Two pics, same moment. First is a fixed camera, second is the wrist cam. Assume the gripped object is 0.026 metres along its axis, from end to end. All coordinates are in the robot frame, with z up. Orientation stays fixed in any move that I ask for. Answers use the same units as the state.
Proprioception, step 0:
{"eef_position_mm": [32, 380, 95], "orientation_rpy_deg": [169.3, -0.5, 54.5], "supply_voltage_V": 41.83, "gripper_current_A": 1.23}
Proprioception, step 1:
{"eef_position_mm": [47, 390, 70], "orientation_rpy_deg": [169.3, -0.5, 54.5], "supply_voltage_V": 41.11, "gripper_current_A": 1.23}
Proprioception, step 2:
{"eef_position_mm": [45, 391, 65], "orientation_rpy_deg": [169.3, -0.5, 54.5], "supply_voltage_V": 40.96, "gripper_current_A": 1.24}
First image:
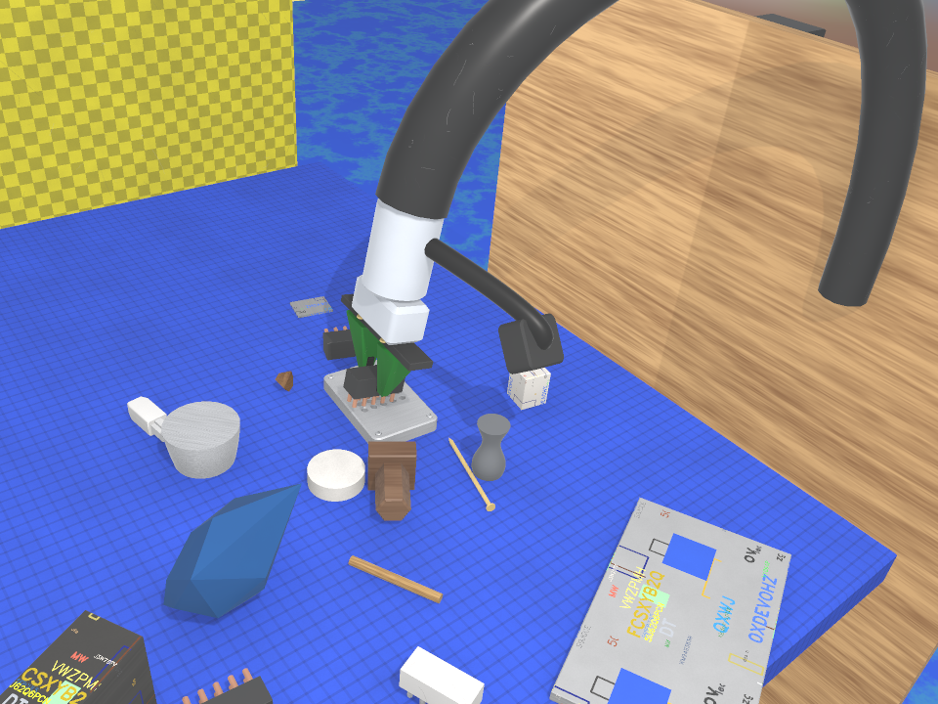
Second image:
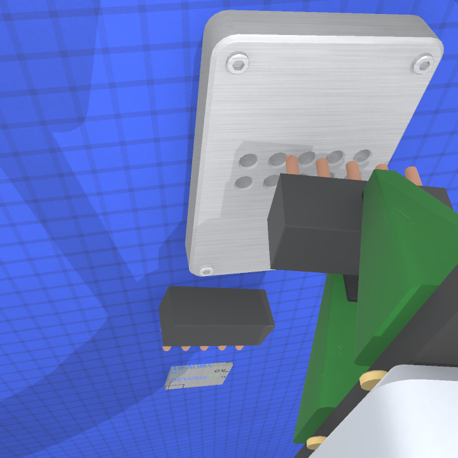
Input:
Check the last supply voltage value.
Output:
40.96 V
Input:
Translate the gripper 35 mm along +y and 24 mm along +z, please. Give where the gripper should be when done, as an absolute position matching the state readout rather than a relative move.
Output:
[45, 426, 89]
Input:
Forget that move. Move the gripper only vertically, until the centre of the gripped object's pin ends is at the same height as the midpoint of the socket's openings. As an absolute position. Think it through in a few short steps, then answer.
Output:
Now at [45, 391, 65]
Move by [0, 0, -5]
x: 45 + 0 = 45
y: 391 + 0 = 391
z: 65 - 5 = 60
So: [45, 391, 60]
